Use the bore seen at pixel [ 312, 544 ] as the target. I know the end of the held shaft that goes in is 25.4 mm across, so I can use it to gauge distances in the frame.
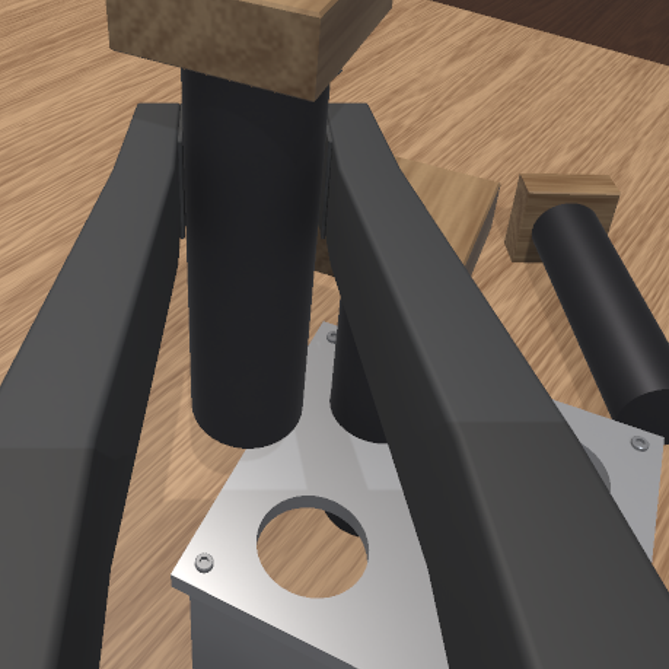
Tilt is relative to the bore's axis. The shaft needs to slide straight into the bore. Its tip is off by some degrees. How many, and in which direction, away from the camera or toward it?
3 degrees, away from the camera.
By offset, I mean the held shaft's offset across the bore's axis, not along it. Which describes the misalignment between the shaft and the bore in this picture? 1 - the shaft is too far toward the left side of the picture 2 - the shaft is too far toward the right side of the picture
1
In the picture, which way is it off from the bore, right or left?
left
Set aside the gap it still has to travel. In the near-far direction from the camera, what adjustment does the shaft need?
Move it nearer the camera.
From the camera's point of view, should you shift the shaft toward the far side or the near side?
The near side
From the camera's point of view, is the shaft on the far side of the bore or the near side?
The far side
